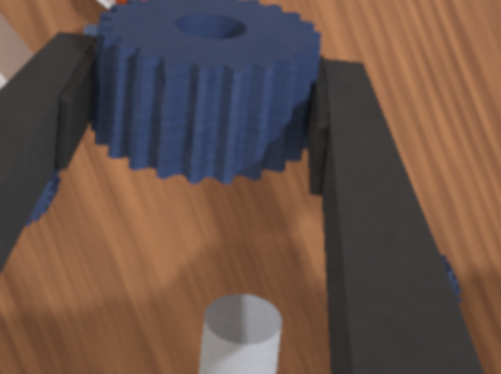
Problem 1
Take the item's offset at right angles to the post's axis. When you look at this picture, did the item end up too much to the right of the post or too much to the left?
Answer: left
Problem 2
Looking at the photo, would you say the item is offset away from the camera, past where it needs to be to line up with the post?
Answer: Yes
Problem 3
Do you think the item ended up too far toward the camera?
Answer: No
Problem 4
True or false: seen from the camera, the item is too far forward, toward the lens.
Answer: False
